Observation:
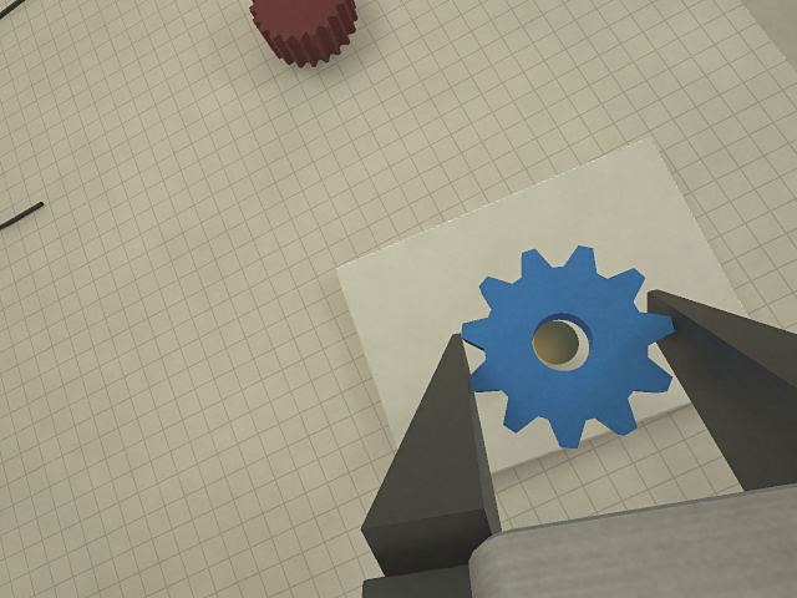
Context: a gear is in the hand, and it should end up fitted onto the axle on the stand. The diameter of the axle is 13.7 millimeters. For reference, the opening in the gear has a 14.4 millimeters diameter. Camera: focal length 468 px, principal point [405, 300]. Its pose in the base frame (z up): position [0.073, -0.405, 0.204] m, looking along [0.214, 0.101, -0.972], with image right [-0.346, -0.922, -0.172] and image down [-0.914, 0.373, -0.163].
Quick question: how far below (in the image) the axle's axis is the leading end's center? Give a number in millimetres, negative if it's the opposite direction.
2.8
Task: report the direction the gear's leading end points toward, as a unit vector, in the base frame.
[-0.09, -0.05, -0.99]
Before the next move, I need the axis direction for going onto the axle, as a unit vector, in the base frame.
[0.00, 0.00, -1.00]
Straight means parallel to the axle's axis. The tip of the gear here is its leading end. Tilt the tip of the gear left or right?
Left
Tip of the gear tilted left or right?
Right
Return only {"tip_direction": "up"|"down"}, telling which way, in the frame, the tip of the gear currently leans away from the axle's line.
{"tip_direction": "down"}
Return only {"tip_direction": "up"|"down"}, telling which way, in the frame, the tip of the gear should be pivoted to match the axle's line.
{"tip_direction": "up"}
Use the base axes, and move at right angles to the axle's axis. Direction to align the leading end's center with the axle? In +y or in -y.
-y
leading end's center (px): [560, 346]
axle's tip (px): [556, 342]
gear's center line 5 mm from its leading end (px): [561, 343]
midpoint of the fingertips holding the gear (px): [553, 329]
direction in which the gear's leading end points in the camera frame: [0.25, 0.23, 0.94]
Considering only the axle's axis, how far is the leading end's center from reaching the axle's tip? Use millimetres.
Unclear from nearly end-on: roughly 13 to 30 mm. A side view would settle it.
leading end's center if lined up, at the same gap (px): [567, 335]
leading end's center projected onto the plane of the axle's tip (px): [549, 351]
